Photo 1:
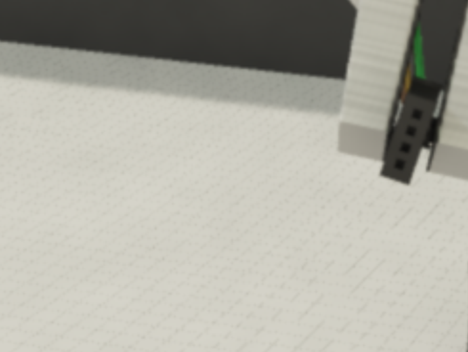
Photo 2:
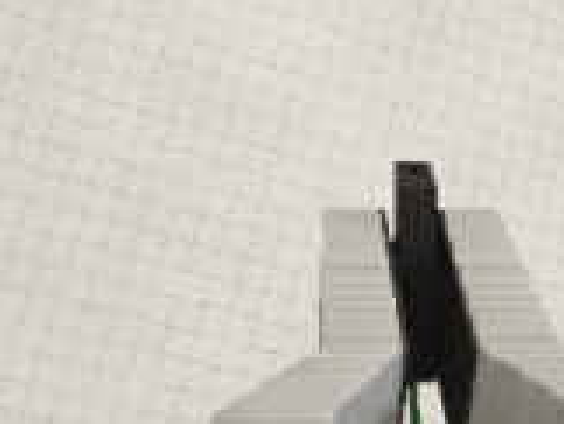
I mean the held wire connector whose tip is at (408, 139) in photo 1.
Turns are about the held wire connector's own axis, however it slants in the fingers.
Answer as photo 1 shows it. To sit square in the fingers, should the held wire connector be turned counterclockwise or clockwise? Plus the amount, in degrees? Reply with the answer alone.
6° counterclockwise
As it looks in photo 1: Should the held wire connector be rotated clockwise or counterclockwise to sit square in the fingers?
counterclockwise
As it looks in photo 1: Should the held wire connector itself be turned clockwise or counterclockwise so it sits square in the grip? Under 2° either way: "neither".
counterclockwise
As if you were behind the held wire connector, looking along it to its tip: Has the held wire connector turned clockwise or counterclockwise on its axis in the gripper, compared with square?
counterclockwise
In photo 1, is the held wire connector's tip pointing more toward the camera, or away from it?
toward
